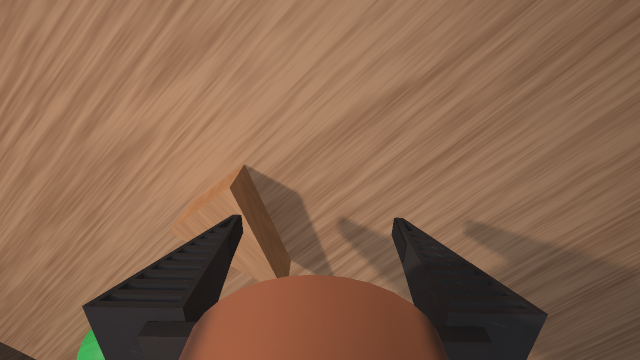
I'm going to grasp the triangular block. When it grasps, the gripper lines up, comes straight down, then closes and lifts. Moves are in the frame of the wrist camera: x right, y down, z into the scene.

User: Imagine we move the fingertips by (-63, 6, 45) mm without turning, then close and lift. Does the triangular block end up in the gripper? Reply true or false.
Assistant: true
